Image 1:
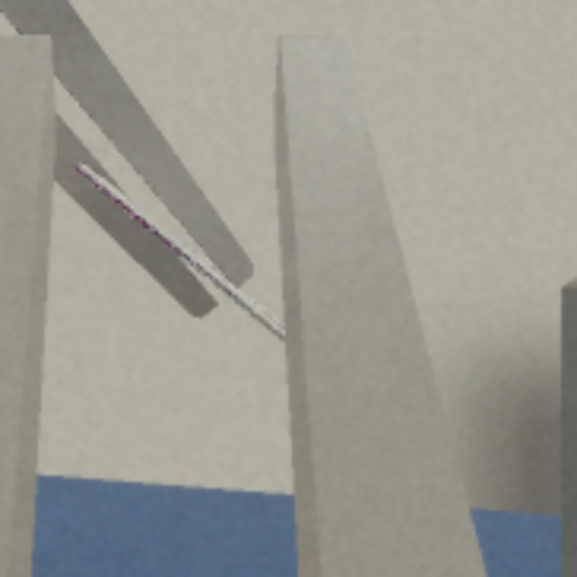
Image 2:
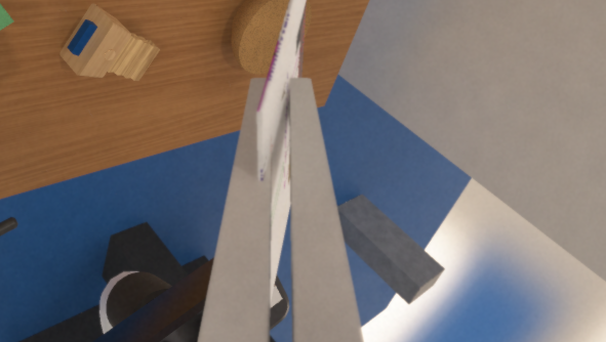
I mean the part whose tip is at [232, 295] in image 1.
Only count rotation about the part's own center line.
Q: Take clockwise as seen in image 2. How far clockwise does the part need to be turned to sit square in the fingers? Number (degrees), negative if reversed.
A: -10

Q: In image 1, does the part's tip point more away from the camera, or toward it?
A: Toward

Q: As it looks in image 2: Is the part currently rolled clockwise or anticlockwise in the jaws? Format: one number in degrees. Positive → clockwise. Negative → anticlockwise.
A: 10
